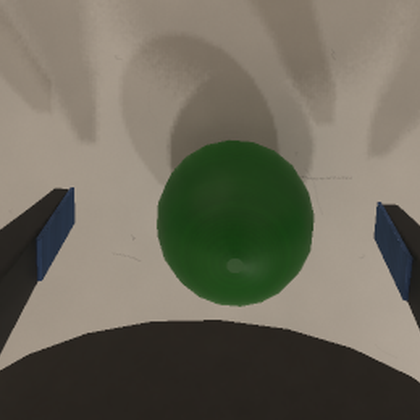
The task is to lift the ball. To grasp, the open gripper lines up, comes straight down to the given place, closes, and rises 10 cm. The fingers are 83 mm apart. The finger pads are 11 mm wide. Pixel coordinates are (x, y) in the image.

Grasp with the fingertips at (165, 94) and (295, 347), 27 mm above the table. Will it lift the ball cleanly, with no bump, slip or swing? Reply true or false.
true
